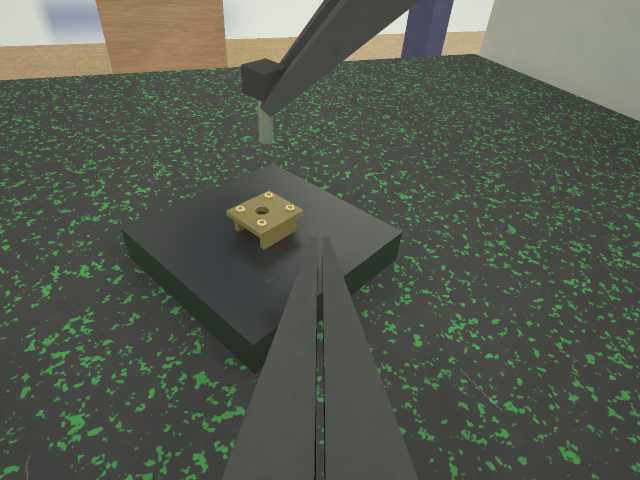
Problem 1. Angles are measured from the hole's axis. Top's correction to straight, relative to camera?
2.3° away from the camera.
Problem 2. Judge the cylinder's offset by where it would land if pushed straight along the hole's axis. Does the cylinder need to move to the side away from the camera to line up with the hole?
No
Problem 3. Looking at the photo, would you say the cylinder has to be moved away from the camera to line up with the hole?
No
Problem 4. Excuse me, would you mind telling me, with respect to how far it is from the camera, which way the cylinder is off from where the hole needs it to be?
Too far from the camera
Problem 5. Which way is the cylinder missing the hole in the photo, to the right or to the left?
It's missing it to the right.
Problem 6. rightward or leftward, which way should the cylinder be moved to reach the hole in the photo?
leftward
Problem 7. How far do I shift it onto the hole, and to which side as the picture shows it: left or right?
3.1 mm to the left
